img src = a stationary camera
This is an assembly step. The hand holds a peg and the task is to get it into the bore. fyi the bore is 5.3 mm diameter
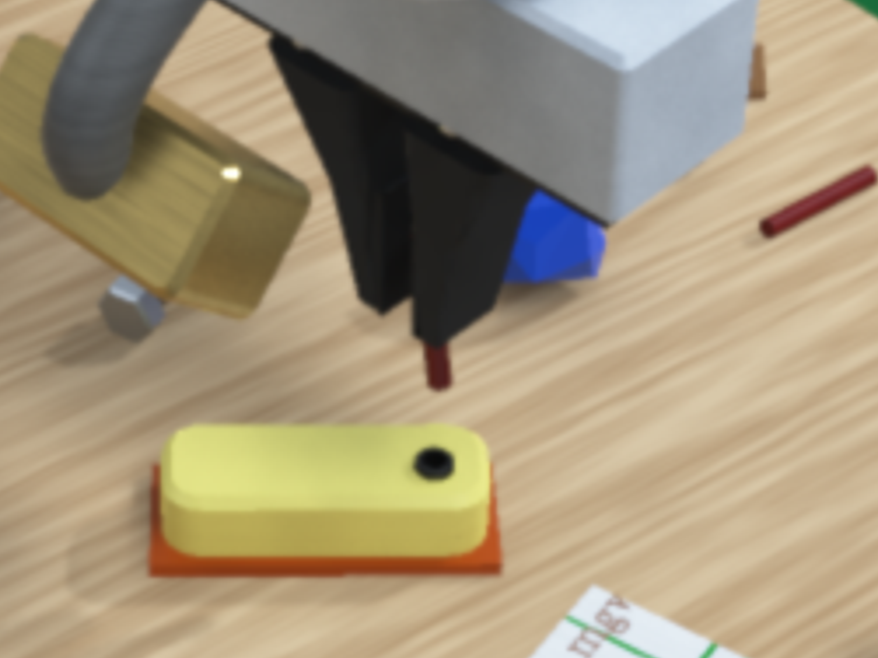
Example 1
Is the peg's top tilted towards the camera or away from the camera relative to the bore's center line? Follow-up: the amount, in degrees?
Unclear from this view: probably between 11 deg towards and 23 deg away. I'd look again from closer, or from another side.

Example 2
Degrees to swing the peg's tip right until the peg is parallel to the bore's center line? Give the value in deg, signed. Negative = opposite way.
-8

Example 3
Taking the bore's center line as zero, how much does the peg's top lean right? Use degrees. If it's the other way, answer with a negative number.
-8
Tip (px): [439, 383]
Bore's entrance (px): [434, 459]
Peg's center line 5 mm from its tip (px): [437, 361]
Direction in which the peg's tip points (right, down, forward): [0.13, 0.83, 0.55]
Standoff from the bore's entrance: 1.91 cm
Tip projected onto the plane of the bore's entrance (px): [435, 459]
